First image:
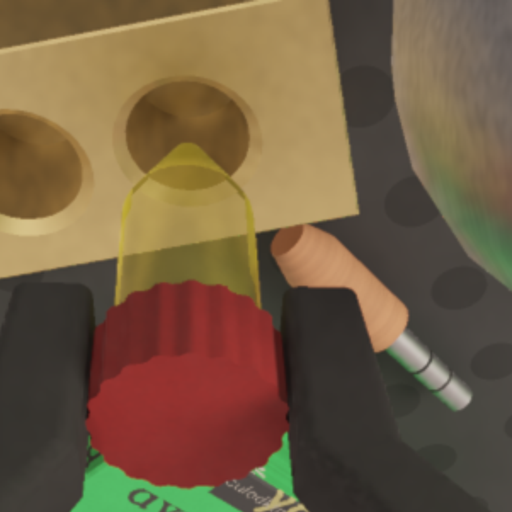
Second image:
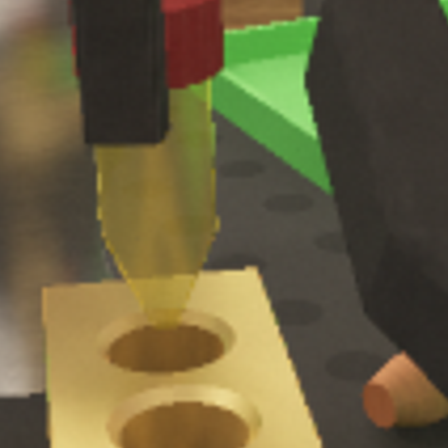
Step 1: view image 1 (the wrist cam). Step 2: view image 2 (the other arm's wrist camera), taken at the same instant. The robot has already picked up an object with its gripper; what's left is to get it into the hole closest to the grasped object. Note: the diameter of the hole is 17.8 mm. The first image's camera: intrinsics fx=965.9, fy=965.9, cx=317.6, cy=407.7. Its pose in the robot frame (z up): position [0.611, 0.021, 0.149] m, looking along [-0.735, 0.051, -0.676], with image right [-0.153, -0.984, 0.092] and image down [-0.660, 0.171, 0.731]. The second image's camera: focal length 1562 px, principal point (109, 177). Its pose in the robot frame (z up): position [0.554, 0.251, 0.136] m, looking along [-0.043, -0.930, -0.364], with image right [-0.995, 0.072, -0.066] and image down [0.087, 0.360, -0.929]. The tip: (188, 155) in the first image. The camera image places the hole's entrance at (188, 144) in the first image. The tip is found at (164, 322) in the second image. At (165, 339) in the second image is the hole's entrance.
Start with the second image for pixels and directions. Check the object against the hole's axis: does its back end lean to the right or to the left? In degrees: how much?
0 deg
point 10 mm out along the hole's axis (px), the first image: (188, 185)
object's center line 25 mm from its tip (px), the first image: (188, 268)
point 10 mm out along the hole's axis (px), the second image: (162, 279)
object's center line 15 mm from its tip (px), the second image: (159, 231)
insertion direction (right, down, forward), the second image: [0.07, 0.93, 0.36]
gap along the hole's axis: 2.9 mm
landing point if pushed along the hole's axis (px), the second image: (165, 339)
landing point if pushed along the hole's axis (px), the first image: (188, 144)
